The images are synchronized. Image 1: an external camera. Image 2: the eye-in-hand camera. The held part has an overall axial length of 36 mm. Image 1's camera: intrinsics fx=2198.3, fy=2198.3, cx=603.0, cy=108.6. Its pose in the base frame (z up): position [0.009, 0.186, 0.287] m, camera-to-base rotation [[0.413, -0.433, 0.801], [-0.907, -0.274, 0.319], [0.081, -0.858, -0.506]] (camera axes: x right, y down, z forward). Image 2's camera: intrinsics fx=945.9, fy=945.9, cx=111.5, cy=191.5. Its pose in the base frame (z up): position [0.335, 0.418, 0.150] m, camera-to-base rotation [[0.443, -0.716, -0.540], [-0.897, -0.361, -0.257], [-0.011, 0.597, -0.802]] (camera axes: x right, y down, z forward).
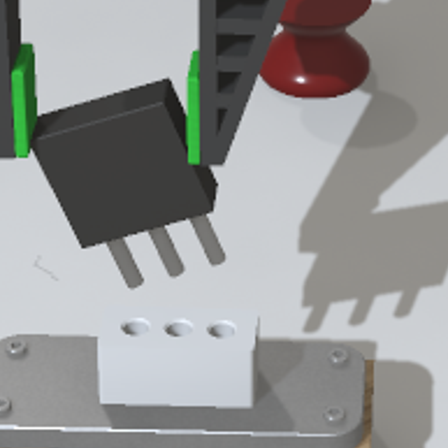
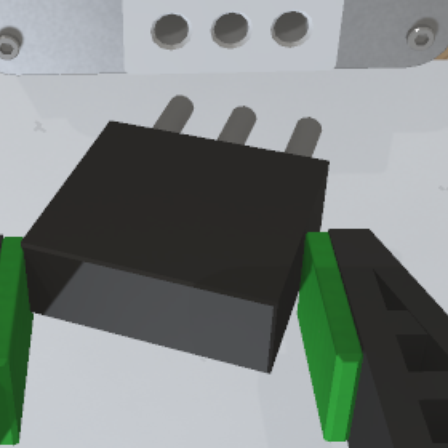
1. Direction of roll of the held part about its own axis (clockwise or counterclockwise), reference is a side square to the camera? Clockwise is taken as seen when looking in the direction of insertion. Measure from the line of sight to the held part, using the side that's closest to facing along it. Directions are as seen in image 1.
clockwise
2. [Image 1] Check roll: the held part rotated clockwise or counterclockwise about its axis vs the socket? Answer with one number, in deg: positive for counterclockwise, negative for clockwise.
0
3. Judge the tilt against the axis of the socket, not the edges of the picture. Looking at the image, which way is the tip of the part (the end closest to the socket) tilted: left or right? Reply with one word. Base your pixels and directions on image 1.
right
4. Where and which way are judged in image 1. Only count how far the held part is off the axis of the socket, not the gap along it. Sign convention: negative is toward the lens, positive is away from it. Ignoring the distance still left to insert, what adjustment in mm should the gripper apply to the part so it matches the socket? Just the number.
4
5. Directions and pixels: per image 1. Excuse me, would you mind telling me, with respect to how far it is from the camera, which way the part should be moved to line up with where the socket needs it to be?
Farther from the camera
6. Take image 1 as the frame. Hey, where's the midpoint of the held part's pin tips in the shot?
(176, 271)
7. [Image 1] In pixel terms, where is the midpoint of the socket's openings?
(179, 327)
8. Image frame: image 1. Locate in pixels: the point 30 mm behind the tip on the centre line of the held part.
(113, 138)
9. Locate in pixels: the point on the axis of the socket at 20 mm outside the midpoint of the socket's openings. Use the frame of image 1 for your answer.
(177, 239)
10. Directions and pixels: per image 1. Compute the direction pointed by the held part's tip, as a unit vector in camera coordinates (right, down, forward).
[0.28, 0.82, 0.50]
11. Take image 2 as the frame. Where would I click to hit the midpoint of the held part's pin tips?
(243, 117)
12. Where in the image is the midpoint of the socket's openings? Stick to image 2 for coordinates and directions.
(231, 30)
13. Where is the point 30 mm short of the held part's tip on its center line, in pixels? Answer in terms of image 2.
(164, 267)
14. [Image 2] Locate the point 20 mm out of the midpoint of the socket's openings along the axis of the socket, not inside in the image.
(247, 109)
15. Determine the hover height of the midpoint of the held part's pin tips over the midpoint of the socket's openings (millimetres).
16 mm
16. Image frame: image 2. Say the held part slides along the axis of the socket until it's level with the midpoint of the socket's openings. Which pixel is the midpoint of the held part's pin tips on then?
(232, 55)
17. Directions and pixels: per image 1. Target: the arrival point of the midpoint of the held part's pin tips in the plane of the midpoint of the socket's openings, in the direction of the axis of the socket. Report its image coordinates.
(178, 340)
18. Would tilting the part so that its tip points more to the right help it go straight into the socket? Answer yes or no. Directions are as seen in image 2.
no
